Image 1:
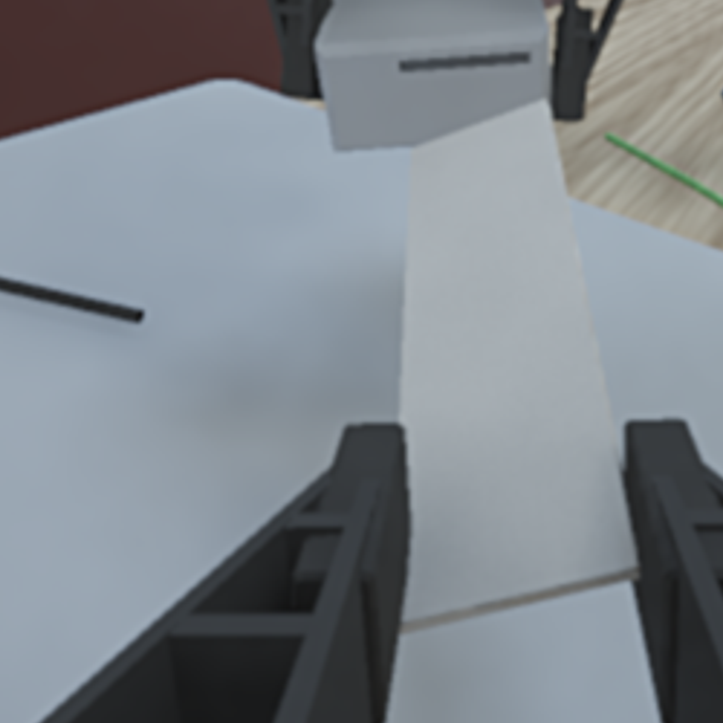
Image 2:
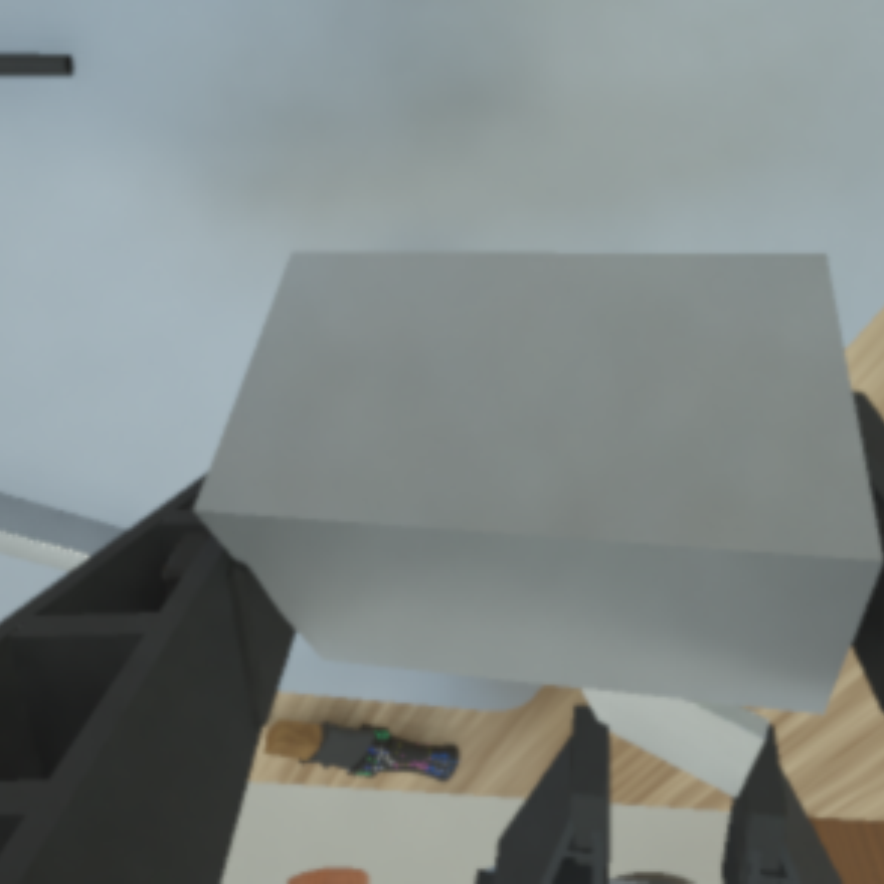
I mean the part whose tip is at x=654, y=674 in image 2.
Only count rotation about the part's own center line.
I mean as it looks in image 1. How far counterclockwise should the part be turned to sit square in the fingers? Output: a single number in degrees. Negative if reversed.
-20
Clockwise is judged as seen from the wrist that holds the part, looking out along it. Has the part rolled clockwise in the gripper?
no
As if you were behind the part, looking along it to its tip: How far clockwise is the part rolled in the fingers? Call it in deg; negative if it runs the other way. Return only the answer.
-20
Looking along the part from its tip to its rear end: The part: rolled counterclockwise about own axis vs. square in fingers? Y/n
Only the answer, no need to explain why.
no
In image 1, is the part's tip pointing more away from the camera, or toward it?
away
